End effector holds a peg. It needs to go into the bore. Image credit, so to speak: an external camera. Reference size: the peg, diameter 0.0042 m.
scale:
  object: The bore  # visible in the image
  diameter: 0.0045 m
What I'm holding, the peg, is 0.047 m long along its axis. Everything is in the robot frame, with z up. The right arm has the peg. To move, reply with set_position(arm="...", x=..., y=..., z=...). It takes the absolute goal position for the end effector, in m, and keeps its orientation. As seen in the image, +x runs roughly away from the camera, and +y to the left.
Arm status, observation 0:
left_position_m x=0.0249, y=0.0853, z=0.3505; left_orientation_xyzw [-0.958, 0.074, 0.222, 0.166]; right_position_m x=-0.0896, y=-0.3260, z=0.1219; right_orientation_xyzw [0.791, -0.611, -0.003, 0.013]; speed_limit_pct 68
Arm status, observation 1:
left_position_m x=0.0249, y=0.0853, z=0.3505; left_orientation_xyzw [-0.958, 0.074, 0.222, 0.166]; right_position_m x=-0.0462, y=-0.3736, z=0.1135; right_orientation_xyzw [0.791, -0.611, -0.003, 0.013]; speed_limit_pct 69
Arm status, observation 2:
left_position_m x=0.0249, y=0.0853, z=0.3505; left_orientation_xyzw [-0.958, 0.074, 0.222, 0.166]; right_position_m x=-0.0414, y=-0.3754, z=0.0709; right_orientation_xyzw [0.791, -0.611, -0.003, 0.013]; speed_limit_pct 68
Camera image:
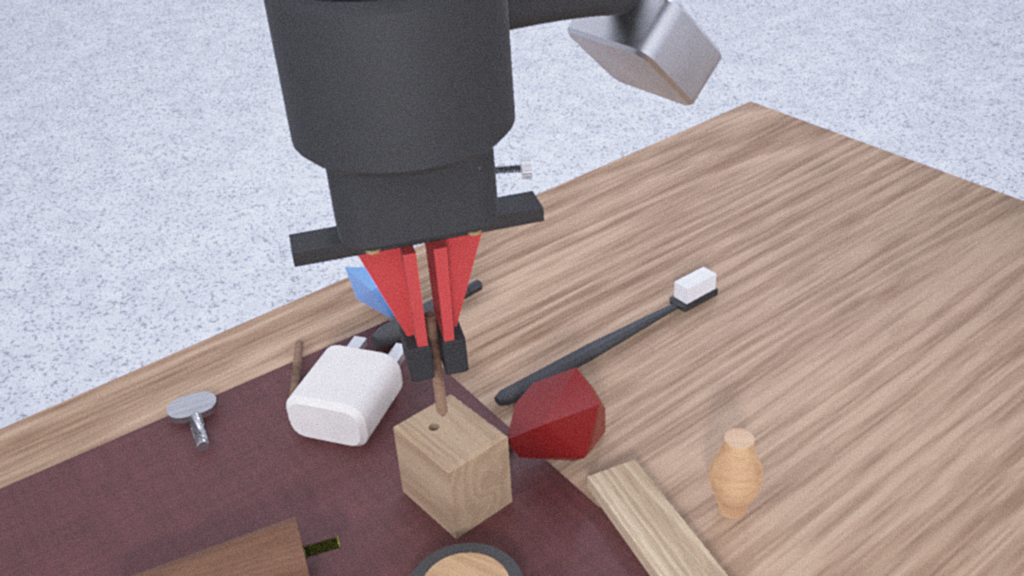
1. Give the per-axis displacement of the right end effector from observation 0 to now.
x=0.0482, y=-0.0494, z=-0.0510

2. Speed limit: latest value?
68%

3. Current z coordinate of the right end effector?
0.0709 m

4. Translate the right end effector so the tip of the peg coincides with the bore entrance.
set_position(arm="right", x=-0.0385, y=-0.3709, z=0.0629)

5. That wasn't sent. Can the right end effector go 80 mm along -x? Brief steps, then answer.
Now at x=-0.0414, y=-0.3754, z=0.0709
Move by x=-0.0800, y=0.0000, z=0.0000
x: -0.0414 - 0.0800 = -0.1214
y: -0.3754 + 0.0000 = -0.3754
z: 0.0709 + 0.0000 = 0.0709
Answer: set_position(arm="right", x=-0.1214, y=-0.3754, z=0.0709)
